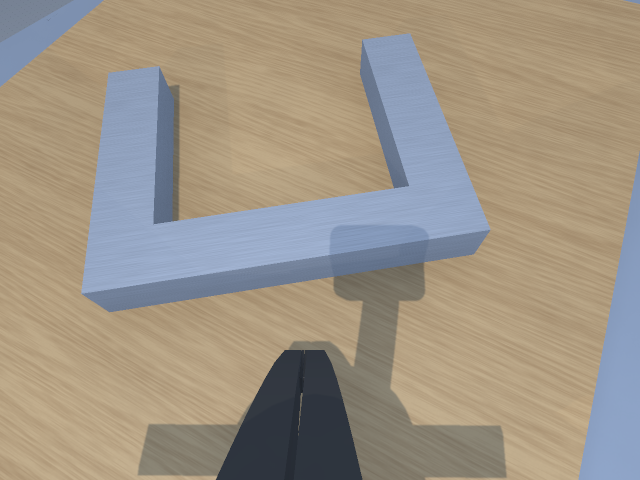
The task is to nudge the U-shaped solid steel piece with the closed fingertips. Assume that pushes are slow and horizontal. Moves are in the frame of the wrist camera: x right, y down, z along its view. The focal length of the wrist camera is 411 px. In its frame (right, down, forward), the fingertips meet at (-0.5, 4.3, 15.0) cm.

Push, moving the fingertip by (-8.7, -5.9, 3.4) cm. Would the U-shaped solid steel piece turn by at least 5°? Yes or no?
Yes

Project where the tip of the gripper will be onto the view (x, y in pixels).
(112, 204)

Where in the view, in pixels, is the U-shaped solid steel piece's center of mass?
(280, 181)

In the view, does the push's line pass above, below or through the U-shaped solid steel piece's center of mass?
Below it

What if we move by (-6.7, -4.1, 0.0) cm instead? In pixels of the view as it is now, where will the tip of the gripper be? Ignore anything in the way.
(120, 245)
